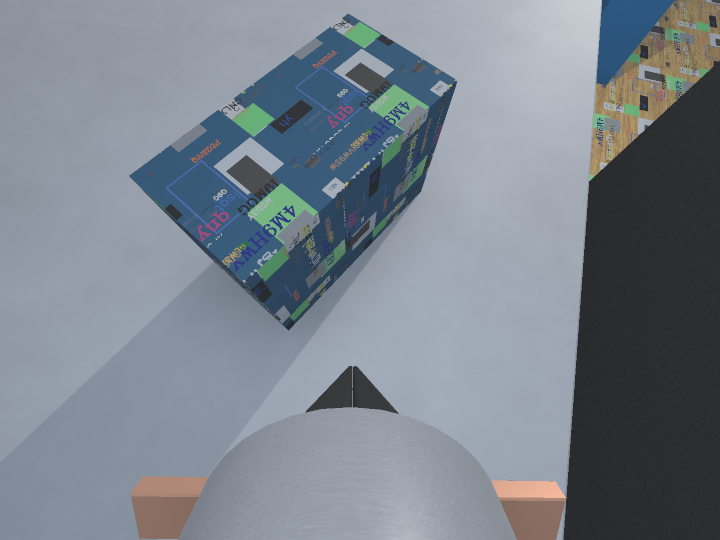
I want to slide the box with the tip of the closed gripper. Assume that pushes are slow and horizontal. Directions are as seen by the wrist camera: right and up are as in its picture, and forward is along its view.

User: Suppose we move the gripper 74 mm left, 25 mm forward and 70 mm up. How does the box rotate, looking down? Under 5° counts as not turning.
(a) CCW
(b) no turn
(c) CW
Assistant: c

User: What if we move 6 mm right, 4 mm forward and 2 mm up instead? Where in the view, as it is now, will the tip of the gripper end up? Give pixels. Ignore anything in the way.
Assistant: [366, 364]

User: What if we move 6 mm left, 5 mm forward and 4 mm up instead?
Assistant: [340, 360]

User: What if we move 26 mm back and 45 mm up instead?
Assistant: [351, 272]
